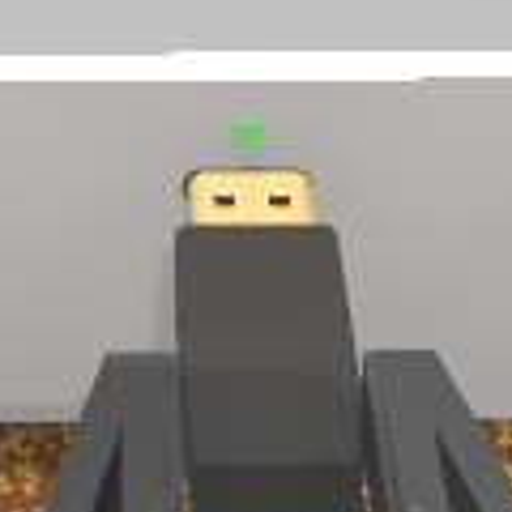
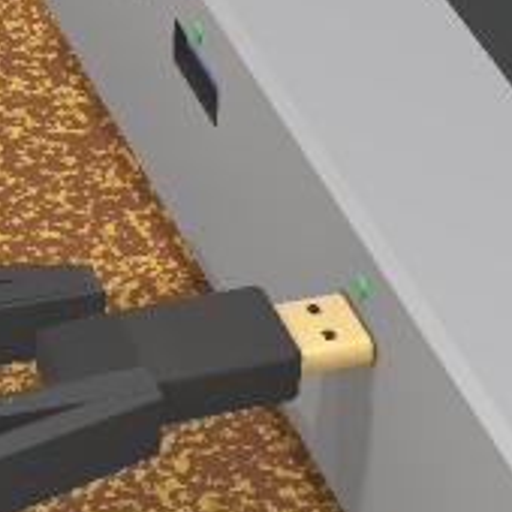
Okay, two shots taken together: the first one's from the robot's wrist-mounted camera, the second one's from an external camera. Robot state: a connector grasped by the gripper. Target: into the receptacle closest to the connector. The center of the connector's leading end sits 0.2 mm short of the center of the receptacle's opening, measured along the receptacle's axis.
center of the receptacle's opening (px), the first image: (246, 187)
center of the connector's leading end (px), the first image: (249, 185)
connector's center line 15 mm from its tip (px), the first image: (263, 341)
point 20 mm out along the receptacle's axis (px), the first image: (265, 403)
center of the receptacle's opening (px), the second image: (357, 327)
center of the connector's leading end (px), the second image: (356, 327)
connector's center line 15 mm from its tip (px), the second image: (190, 357)
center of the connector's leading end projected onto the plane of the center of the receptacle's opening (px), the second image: (358, 326)
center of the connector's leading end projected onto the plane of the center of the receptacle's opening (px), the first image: (248, 184)
